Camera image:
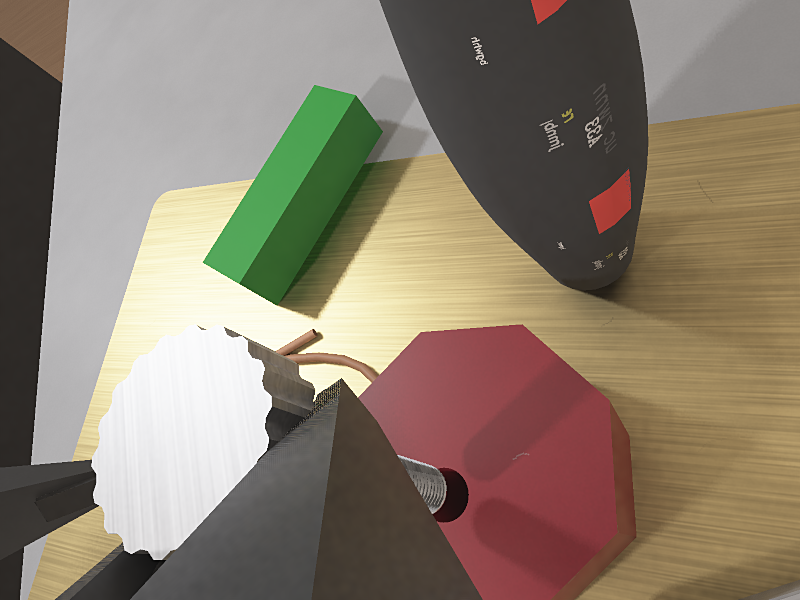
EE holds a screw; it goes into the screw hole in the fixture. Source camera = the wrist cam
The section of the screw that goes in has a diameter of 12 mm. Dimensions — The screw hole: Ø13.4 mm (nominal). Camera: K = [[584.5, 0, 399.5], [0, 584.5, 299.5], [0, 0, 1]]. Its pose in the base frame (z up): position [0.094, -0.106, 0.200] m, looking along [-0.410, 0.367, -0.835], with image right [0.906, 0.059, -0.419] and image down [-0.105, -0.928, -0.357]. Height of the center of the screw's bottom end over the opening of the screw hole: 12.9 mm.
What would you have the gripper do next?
It's lined up and straight, so slide it straight in.
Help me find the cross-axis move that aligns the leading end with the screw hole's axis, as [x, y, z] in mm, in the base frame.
[0.0, 0.0, 0.0]
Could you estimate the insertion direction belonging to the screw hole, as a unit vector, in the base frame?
[0.00, 0.00, -1.00]
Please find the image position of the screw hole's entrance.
[443, 494]
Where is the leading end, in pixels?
[424, 490]
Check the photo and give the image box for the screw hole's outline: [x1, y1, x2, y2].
[419, 467, 468, 522]
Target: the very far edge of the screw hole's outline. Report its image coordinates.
[420, 489]
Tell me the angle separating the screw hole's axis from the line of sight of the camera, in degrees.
21.2°
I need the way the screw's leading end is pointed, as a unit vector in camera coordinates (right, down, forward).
[0.42, 0.36, 0.83]
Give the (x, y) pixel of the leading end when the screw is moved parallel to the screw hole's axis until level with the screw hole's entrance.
[443, 494]
